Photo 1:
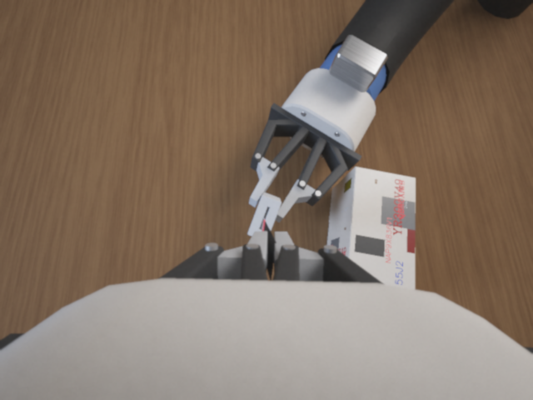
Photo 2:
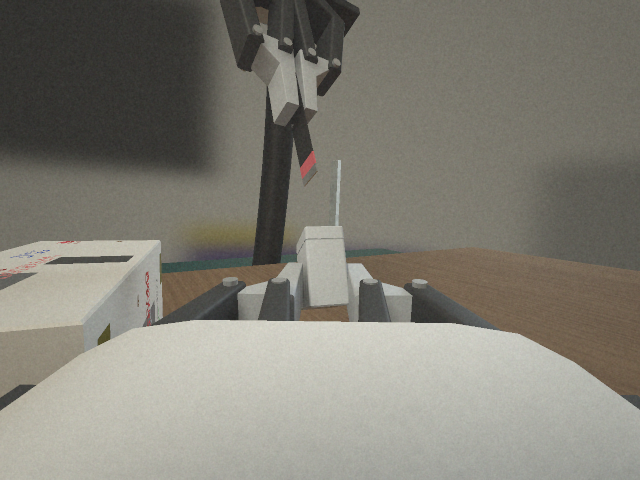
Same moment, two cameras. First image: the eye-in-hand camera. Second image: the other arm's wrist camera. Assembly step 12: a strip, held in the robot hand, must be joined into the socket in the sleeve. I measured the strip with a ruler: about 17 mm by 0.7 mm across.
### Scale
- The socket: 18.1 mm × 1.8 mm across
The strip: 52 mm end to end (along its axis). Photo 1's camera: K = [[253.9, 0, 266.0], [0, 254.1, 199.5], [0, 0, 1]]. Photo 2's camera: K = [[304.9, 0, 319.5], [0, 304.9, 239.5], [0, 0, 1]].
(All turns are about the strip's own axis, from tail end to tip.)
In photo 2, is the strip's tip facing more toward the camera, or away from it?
toward
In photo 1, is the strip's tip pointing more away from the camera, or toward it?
away
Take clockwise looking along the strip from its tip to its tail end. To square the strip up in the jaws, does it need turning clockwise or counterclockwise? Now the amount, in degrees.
clockwise, 7°
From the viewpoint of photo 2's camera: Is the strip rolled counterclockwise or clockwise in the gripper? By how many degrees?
counterclockwise, 7°
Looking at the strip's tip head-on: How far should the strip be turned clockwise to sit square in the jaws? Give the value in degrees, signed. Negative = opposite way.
+7
